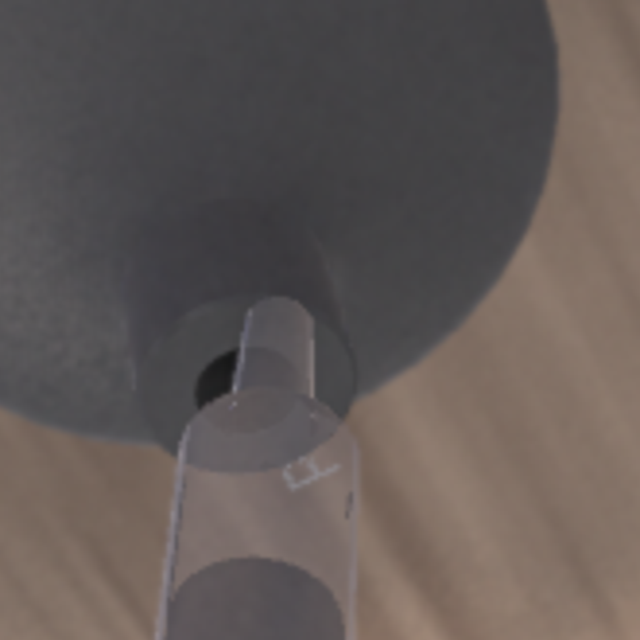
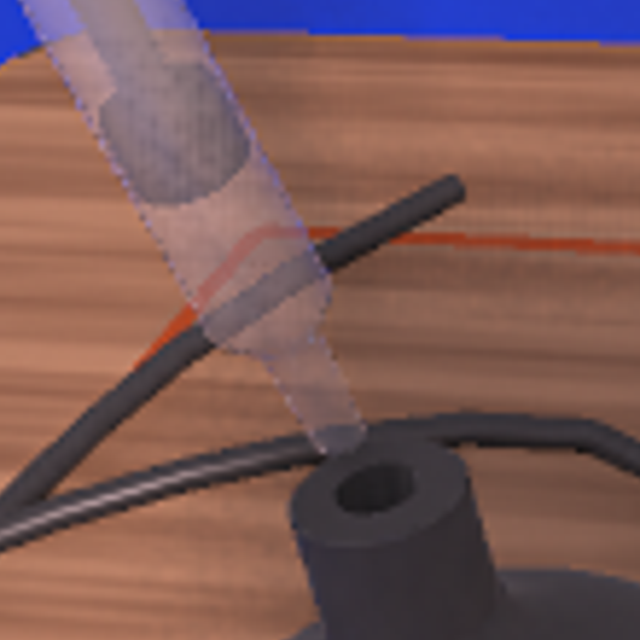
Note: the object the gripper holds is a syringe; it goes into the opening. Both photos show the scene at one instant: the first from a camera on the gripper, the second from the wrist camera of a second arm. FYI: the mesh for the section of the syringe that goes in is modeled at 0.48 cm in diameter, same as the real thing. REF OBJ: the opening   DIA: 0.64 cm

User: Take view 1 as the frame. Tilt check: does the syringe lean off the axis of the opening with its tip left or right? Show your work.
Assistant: Tip at x=278, y=325
20 mm back along its center line: x=262, y=540
If it were straight, that would be at x=335, y=545
The difference has a component of 70.1 px left
At about 19.79 px/mm, that's 70.1 / 19.79 = 3.5 mm
Its rear end leans asin(3.5 / 20) = 10° that way, so its tip points right
Answer: Right
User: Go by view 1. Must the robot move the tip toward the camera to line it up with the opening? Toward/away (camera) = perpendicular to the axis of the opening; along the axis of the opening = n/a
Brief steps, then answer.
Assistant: View 1: tip at x=278, y=325, opening at x=247, y=390
View 2: tip at x=341, y=437, opening at x=377, y=488
Let g be the gap along the axis, d the offset away from view 1's camera, and s the offset to the right in view 1
s ≈ 2.7 mm
In view 1 it looks -3.3 mm out along the axis: 0.6 g + 0.8 d - 0.01 s = -3.3
In view 2 it looks 4.4 mm out along the axis: 0.84 g - 0.41 d + 0.36 s = 4.4
Solving: g = 1.5 mm, d = -5.2 mm
Answer: No
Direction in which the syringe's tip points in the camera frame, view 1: [0.19, -0.58, 0.79]
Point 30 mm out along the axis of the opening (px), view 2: x=275, y=138
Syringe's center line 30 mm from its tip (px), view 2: x=172, y=128
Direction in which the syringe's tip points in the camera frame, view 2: [0.24, 0.73, 0.64]
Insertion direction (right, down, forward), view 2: [0.11, 0.83, 0.55]
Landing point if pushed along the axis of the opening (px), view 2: x=346, y=454
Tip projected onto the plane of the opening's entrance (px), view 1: x=275, y=310
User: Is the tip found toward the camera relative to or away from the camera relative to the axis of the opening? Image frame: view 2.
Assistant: Away
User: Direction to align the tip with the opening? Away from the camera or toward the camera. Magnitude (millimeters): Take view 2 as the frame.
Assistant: Toward, 5.7 mm
